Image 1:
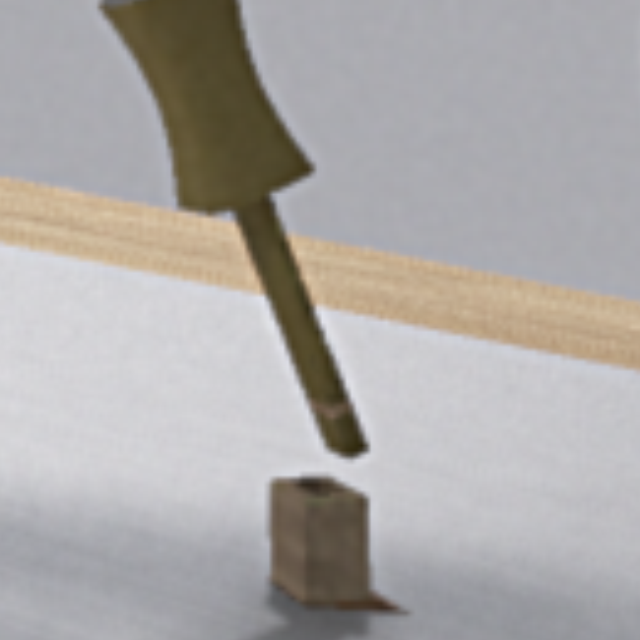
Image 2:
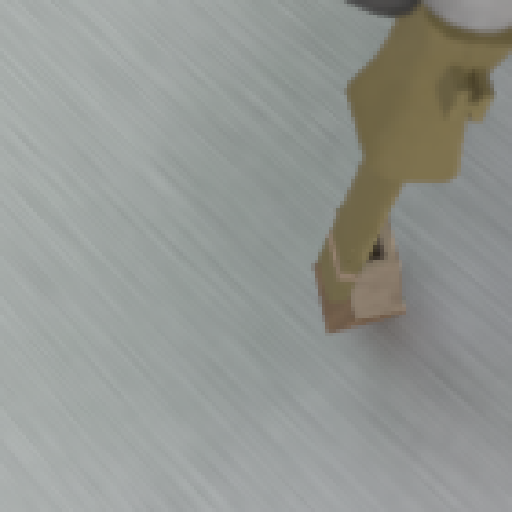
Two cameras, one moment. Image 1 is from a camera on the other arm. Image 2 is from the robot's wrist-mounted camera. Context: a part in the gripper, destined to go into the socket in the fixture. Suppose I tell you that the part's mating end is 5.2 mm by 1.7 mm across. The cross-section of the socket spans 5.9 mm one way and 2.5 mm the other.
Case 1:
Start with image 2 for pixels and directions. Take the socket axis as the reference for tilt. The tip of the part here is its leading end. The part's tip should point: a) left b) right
b

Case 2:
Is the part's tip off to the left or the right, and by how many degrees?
The left, 20°

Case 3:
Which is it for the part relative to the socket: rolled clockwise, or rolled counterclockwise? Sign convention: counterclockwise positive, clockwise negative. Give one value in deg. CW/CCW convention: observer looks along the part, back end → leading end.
+2

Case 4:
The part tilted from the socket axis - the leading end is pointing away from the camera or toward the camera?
Toward

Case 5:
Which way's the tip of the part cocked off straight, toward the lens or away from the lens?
Toward

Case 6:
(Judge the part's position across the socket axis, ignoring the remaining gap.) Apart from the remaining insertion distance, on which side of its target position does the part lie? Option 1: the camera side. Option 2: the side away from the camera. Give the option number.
1

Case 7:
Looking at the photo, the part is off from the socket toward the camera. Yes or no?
Yes
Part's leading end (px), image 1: x=348, y=450
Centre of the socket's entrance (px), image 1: x=317, y=485
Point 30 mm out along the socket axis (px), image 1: x=306, y=63
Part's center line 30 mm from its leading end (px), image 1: x=200, y=73
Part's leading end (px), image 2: x=331, y=280
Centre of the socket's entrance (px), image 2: x=367, y=236
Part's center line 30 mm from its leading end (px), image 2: x=437, y=52
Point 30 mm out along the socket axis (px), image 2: x=349, y=13
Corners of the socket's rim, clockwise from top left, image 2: x=349, y=214, x=374, y=209, x=386, y=258, x=360, y=262
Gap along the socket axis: 1.3 mm
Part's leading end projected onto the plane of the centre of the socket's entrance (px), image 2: x=332, y=288
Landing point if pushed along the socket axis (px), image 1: x=348, y=468

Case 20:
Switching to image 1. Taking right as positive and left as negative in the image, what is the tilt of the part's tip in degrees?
19°

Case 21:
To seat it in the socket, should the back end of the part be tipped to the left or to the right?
right
